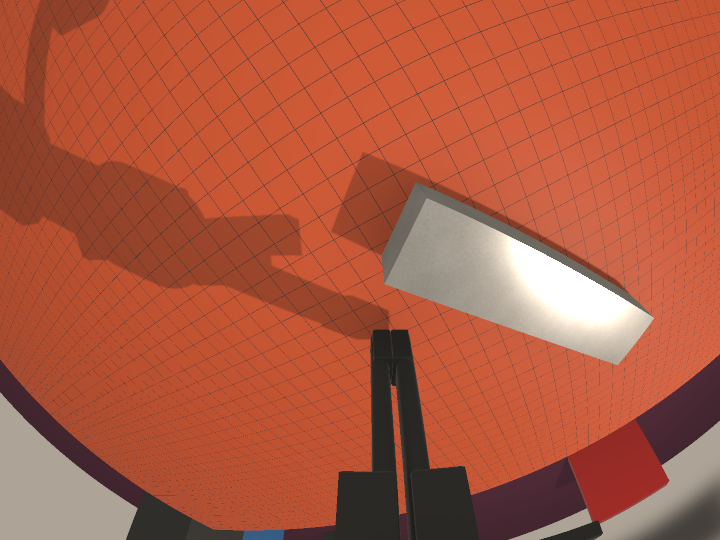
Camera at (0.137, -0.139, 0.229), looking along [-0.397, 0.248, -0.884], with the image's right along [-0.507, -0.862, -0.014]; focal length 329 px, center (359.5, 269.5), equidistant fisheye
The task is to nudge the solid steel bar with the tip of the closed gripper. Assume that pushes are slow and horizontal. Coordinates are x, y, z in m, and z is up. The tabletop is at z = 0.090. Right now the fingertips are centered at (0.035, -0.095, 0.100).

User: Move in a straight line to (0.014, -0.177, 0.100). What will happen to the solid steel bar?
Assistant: It slides along with almost no turn.

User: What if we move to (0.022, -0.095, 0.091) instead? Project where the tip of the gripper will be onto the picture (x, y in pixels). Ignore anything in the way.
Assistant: (399, 347)

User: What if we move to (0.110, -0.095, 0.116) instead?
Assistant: (297, 236)
